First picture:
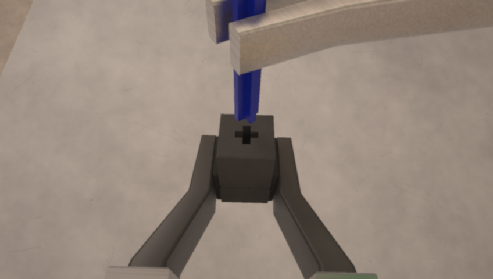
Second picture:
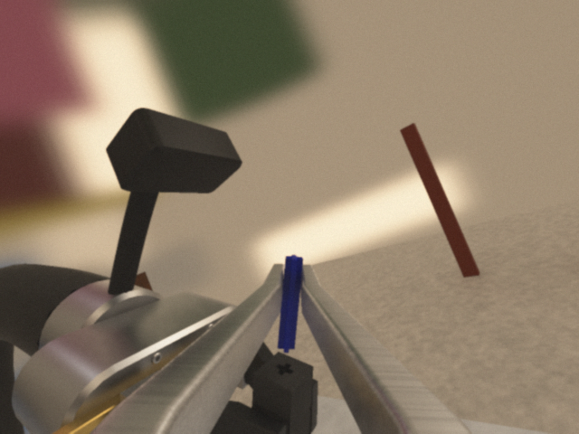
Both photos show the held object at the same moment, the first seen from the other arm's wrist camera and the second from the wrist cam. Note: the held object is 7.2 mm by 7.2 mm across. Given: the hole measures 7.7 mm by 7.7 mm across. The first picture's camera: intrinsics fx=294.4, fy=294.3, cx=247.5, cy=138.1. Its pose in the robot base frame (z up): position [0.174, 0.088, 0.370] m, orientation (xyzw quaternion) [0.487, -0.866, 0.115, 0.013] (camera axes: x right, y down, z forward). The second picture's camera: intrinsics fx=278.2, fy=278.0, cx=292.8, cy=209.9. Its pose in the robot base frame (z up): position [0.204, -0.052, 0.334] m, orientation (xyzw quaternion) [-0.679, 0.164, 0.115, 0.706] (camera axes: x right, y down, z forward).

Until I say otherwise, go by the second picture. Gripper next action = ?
Twist the held object 32.8° clockwise, as seen from its back end. Then guide it straight in.

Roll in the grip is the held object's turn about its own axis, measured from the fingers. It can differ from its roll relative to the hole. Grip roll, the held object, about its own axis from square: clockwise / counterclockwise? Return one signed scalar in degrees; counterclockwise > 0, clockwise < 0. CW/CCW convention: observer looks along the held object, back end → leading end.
+2.9
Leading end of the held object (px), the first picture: (246, 116)
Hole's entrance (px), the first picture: (246, 134)
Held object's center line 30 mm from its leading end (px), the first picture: (248, 22)
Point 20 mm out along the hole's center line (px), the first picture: (247, 89)
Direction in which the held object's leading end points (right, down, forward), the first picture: [-0.02, 0.63, 0.77]
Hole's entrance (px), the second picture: (284, 369)
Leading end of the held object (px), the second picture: (285, 348)
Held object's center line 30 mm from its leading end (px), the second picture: (292, 279)
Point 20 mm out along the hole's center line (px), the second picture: (287, 323)
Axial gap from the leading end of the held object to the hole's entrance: 9.0 mm
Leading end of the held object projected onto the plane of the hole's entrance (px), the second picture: (284, 368)
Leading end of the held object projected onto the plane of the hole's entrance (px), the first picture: (245, 134)

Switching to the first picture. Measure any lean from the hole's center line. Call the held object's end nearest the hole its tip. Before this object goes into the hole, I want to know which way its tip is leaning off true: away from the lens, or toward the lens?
Toward the lens

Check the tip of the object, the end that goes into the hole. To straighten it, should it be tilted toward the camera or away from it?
Away from it
